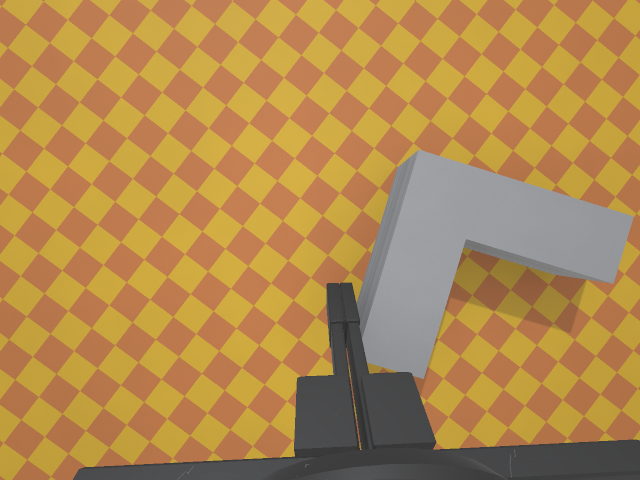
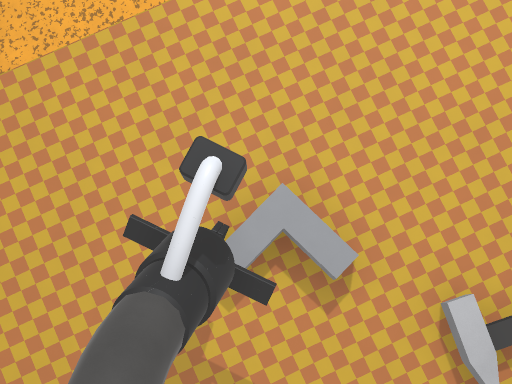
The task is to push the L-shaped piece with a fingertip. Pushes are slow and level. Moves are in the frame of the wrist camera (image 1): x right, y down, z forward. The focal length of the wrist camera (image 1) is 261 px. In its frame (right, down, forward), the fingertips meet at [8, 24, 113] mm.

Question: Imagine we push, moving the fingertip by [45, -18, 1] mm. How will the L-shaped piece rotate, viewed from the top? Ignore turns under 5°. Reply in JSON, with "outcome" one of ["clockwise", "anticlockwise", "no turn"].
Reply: {"outcome": "anticlockwise"}
